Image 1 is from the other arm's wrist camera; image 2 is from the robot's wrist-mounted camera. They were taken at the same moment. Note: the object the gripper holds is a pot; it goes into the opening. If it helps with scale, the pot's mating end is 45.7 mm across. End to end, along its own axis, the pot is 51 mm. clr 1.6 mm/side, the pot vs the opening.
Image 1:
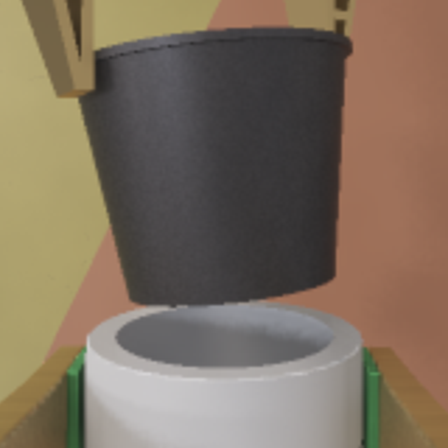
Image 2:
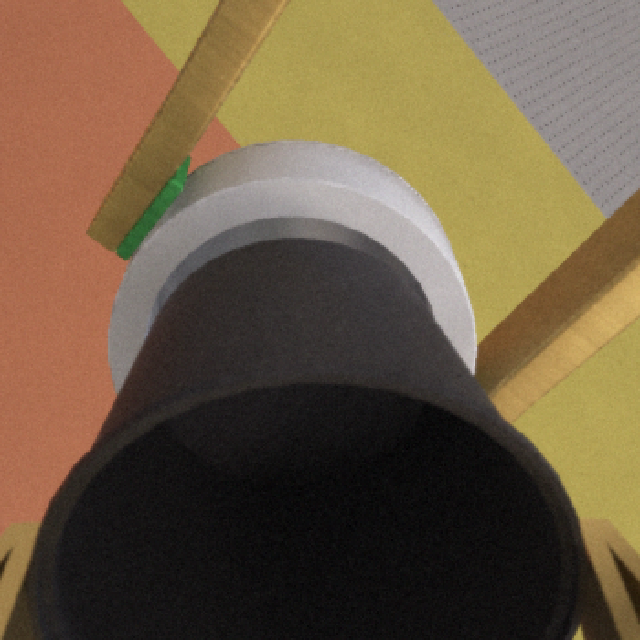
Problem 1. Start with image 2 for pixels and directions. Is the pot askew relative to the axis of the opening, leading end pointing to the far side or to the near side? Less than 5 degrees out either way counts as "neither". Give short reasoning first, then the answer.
Leading end at [292, 369]
50 mm back along its center line: [309, 602]
If it were straight, that would be at [289, 563]
The difference has a component of 40.5 px to the far side
At about 7.13 px/mm, that's 40.5 / 7.13 = 5.7 mm
Its back end leans asin(5.7 / 50) = 7° that way, so its leading end points to the near side
Answer: near side
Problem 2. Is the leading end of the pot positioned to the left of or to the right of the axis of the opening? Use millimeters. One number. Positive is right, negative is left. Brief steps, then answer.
Leading end at [292, 369], opening at [291, 356]
Gap along the axis ≈ 11.0 mm
Pushed straight in, it lands at [293, 340]
Its miss has a component of 1.2 px right
Scale that way ≈ 6.07 px/mm
Offset = 1.2 / 6.07 = 0.2 mm
Answer: 0.2
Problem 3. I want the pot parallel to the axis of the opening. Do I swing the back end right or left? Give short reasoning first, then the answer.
Leading end at [292, 369]
50 mm back along its center line: [309, 602]
If it were straight, that would be at [289, 563]
The difference has a component of 21.3 px right
At about 8.65 px/mm, that's 21.3 / 8.65 = 2.5 mm
Its back end leans asin(2.5 / 50) = 3° that way, so its leading end points left
Answer: left
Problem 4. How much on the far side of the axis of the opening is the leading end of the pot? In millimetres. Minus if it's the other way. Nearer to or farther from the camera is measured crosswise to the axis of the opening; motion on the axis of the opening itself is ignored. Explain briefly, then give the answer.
Image 2: leading end at [292, 369], opening at [291, 356]
Image 1: leading end at [232, 285], opening at [225, 331]
Let g be the gap along the axis, d the offset away from image 2's camera, and s the offset to the right in image 2
s ≈ 0.2 mm
In image 2 it looks 2.0 mm out along the axis: 0.43 g + 0.9 d = 2.0
In image 1 it looks 9.9 mm out along the axis: 0.96 g + 0.22 d - 0.16 s = 9.9
Solving: g = 11.0 mm, d = -3.1 mm
Answer: -3.1
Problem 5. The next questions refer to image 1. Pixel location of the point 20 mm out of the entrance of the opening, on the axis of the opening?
[225, 242]
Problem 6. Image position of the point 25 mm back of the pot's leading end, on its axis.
[221, 173]
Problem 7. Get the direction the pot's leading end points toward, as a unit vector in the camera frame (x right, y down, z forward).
[0.10, 0.99, -0.09]
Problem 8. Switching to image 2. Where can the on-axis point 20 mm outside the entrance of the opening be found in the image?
[290, 414]
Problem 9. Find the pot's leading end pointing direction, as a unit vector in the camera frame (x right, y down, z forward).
[-0.04, -0.50, 0.87]
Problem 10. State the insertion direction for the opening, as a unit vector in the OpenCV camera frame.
[0.01, -0.39, 0.92]
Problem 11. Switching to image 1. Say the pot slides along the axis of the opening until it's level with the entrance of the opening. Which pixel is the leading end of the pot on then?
[232, 335]
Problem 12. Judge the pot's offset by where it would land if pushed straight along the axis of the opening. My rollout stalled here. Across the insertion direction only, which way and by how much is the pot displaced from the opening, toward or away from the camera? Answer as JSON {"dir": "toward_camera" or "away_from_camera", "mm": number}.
{"dir": "toward_camera", "mm": 2.5}
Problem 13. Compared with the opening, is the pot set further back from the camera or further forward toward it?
Further forward
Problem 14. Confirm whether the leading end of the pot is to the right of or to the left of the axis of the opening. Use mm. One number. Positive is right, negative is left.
1.6
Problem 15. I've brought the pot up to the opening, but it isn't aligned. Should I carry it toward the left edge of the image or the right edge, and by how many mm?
The left edge, 1.6 mm
